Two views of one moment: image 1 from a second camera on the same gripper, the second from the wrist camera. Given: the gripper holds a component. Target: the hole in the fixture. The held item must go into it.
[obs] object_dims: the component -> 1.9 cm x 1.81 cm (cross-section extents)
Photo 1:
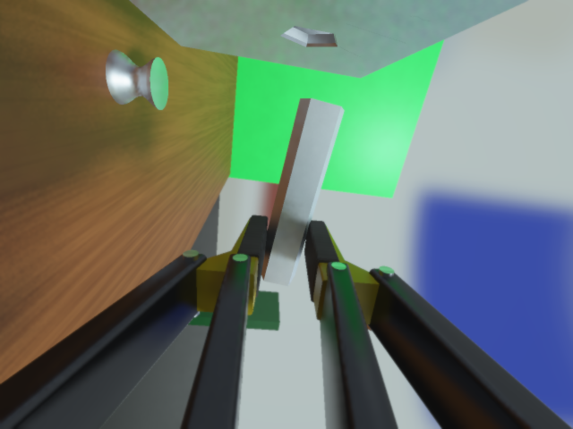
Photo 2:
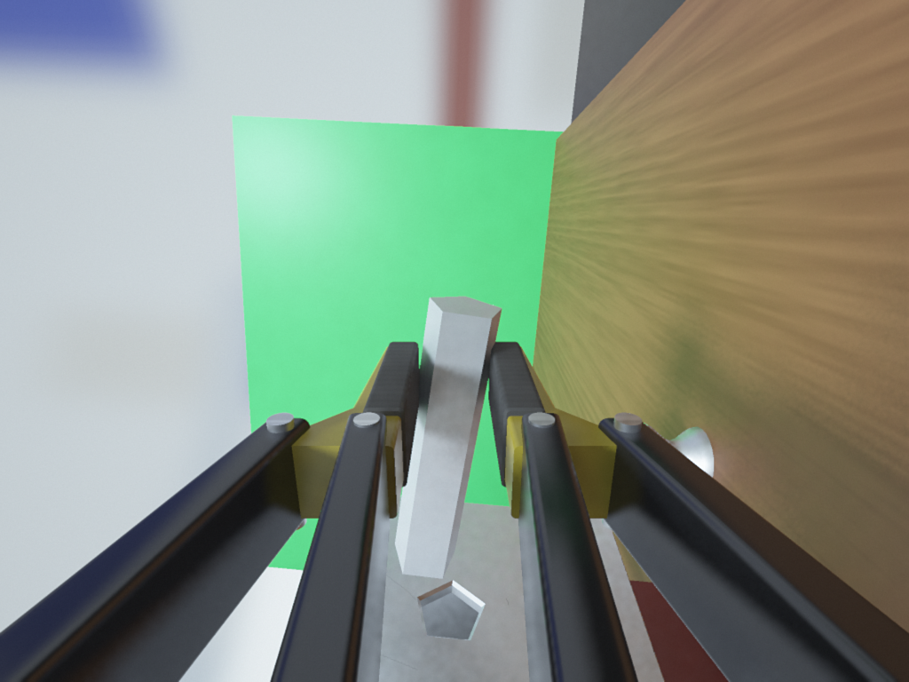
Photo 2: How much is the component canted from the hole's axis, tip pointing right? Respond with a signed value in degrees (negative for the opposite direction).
-6

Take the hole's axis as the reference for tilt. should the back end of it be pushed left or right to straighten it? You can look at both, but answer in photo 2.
left

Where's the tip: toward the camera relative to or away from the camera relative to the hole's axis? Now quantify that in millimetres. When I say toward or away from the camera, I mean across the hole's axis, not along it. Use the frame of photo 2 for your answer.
1 mm away

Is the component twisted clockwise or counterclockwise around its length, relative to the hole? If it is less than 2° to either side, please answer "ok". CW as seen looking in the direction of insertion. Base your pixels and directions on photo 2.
counterclockwise

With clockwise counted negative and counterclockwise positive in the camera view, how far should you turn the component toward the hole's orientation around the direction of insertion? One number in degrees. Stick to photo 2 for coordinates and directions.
-4°
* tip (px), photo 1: (323,103)
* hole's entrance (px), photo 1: (310,38)
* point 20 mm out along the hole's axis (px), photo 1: (301,96)
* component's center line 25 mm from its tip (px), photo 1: (306,165)
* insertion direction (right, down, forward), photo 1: [0.14, -0.94, -0.32]
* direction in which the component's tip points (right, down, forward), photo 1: [0.24, -0.92, -0.31]
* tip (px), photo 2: (424,555)
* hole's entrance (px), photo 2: (450,610)
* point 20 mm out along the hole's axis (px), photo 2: (453,561)
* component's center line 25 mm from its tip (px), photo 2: (435,487)
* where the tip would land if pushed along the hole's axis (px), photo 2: (422,607)
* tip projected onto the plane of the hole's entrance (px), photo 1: (334,43)
